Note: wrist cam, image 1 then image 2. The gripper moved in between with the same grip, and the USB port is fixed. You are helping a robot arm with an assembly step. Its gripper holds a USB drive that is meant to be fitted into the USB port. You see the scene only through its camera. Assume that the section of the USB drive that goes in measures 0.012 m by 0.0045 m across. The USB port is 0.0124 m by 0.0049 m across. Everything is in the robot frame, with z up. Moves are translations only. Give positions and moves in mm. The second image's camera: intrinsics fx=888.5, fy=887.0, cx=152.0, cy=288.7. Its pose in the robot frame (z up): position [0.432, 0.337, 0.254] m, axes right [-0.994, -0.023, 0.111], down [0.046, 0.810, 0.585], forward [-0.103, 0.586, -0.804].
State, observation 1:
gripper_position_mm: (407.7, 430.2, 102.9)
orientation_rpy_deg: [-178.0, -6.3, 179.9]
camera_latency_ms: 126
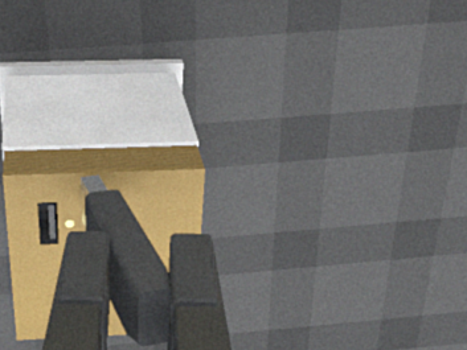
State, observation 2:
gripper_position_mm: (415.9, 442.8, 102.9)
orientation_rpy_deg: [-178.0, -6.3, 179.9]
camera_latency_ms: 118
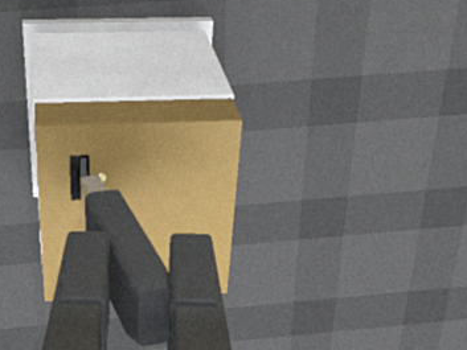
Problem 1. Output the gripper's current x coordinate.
415.9 mm
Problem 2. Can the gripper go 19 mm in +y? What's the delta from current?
(0.0, 19.0, 0.0)
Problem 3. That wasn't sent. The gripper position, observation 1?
(407.7, 430.2, 102.9)
